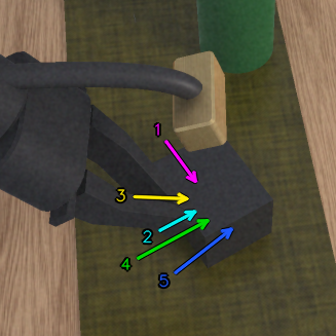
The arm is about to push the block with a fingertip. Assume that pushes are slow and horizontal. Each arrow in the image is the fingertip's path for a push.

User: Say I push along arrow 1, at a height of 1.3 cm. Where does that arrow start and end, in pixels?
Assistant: From (166, 141) to (195, 181)

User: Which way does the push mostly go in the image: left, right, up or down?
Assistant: down

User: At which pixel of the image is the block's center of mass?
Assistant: (213, 198)

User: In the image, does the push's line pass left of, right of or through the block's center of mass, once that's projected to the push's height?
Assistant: Through it

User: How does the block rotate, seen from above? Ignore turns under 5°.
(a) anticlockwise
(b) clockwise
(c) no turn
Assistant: c
